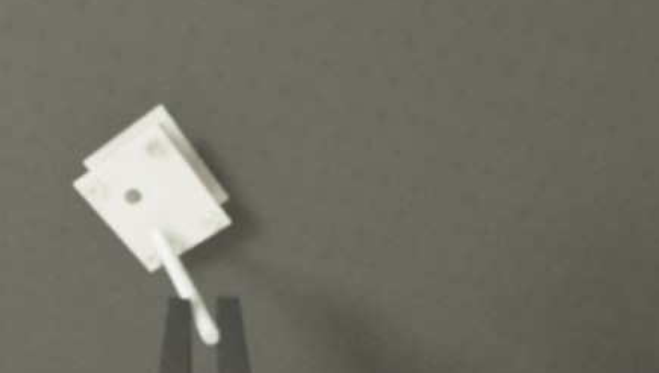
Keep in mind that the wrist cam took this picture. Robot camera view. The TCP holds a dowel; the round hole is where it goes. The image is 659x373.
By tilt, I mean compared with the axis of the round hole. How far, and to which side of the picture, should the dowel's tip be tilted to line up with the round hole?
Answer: 18° to the right
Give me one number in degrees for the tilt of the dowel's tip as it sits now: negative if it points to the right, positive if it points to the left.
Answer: +18°
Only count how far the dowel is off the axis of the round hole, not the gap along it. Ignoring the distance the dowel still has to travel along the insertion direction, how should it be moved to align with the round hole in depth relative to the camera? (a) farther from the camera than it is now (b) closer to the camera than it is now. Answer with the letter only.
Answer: b
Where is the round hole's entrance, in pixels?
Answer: [133, 197]
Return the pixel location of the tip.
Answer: [157, 233]
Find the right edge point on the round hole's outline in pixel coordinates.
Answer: [142, 199]
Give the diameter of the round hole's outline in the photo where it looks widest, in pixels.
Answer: 19 px
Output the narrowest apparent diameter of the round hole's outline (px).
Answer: 17 px
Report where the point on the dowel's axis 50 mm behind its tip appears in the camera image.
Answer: [199, 312]
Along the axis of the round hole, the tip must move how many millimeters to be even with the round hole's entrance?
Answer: 3.2 mm
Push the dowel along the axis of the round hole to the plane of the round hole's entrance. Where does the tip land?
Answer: [157, 229]
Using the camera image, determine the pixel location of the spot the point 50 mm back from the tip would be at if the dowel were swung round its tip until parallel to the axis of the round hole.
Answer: [146, 316]
